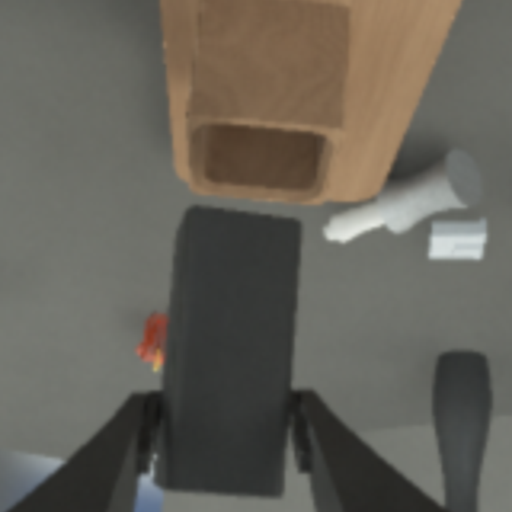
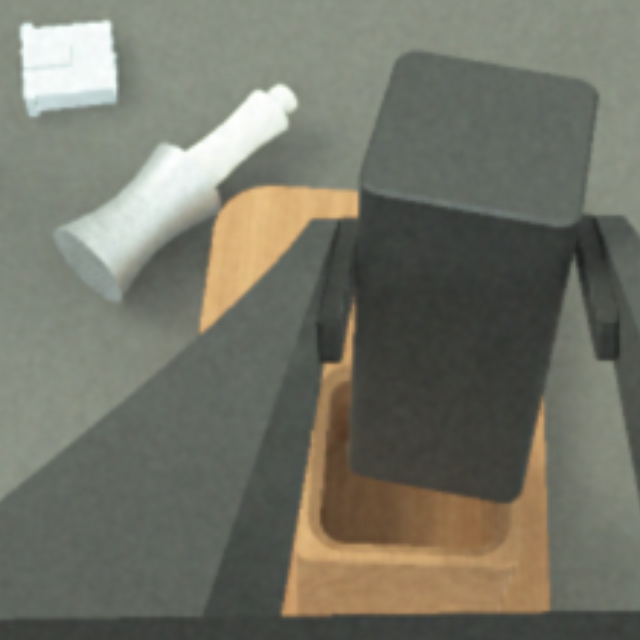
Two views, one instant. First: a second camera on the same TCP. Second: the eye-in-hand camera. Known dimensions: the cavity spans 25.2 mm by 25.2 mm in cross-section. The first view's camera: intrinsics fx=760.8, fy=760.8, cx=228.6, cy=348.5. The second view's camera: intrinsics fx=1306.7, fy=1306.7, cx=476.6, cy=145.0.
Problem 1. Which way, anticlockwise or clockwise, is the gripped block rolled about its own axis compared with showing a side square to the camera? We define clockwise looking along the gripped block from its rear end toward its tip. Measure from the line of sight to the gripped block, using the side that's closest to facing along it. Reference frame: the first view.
Clockwise
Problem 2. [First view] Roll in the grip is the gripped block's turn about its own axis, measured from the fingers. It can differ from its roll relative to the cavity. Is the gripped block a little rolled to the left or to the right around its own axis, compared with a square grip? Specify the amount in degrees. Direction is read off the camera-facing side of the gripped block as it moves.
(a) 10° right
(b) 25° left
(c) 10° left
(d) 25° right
a
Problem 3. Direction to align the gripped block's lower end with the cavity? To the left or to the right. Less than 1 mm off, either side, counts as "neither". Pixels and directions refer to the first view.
Right
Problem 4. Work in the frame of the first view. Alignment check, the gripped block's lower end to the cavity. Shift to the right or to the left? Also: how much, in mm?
3.7 mm right
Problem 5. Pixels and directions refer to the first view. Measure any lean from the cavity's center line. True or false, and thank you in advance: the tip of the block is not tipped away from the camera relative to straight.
True
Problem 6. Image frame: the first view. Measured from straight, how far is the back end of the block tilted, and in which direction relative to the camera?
9°, away from the camera
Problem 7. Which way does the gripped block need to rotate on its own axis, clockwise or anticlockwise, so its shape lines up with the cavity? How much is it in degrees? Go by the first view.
10° anticlockwise
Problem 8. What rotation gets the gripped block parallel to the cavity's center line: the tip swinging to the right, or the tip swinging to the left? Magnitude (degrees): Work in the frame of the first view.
1° right
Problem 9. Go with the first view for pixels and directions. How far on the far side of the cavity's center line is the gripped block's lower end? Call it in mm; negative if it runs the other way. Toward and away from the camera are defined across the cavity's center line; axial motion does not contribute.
-0.9
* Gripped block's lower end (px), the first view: [236, 227]
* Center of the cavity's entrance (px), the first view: [260, 165]
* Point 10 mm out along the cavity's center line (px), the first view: [256, 207]
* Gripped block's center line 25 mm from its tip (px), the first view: [226, 347]
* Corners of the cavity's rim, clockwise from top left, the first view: [200, 126], [327, 138], [312, 199], [202, 188]
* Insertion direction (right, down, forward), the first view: [0.10, -0.95, 0.29]
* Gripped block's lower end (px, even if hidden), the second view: [446, 417]
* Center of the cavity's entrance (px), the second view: [411, 456]
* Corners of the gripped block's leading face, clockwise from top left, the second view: [383, 338], [538, 367], [517, 505], [347, 472]
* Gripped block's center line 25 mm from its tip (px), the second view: [462, 300]
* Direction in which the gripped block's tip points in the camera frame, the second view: [-0.09, 0.72, 0.69]
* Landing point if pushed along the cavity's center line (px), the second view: [437, 463]
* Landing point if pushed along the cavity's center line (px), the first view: [243, 161]
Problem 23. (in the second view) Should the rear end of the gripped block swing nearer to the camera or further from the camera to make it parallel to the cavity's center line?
Nearer
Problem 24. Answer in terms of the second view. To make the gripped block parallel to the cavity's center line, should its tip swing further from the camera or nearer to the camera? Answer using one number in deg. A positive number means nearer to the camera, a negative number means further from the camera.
-9
